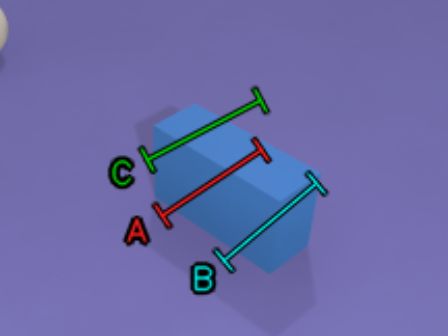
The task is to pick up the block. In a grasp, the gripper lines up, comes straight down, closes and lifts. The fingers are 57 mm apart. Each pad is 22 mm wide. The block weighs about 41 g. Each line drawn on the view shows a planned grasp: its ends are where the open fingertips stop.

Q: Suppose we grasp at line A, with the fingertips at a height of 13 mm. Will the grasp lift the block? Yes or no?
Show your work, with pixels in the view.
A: Open fingertips: (162, 215) and (261, 150)
Way in: clear.
The fingers overlap it by 21 mm from their tips.
Width at the pads: 21 mm
Once gripped, the pads press on it head-on.
Weight: about 41 g
Center of mass: (231, 185), 10 mm horizontally from the middle of where it's gripped
The pads can hold that.
Answer: Yes
